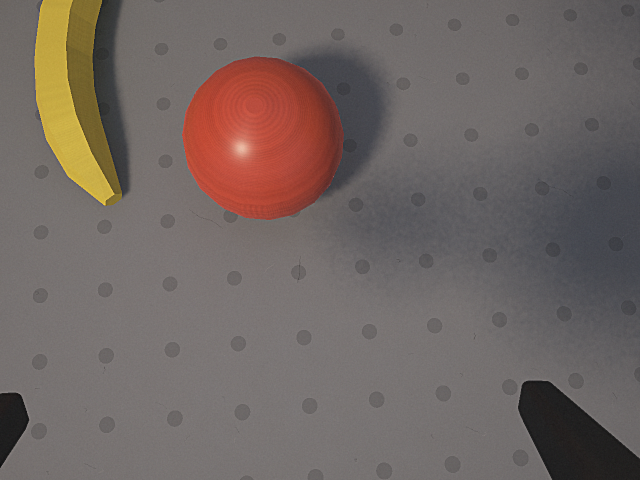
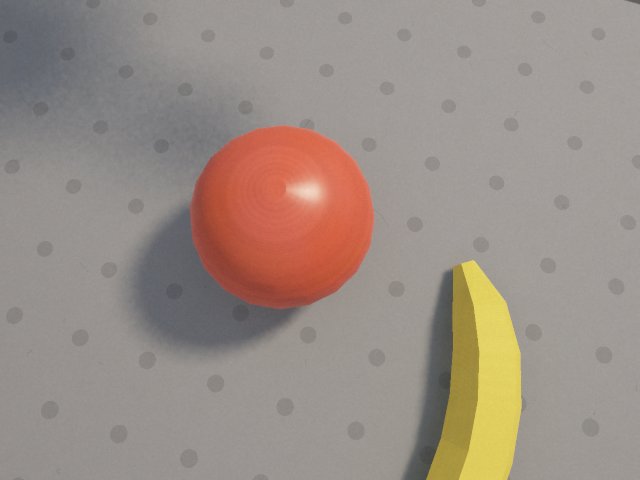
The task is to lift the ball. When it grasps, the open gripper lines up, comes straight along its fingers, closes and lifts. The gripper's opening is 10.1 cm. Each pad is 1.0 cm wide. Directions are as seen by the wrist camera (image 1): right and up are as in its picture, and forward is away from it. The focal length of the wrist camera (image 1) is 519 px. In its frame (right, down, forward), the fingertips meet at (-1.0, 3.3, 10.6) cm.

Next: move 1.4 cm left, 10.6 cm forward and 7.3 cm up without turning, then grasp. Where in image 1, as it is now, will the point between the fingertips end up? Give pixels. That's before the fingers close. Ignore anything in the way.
(262, 143)

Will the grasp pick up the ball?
Yes.

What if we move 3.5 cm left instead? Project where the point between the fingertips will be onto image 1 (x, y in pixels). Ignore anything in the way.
(100, 402)

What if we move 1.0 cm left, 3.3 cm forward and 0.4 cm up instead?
(247, 348)

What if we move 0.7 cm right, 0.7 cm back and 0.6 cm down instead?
(308, 443)

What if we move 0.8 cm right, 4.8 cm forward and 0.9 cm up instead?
(314, 319)

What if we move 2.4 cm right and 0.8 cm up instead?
(391, 361)
